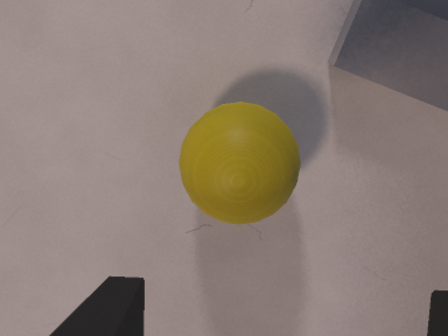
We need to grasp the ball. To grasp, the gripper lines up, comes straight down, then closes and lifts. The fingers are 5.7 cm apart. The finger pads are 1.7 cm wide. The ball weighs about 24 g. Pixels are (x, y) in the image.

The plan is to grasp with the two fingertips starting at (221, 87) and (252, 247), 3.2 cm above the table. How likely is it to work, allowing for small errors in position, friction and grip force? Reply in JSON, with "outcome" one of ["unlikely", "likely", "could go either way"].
{"outcome": "could go either way"}
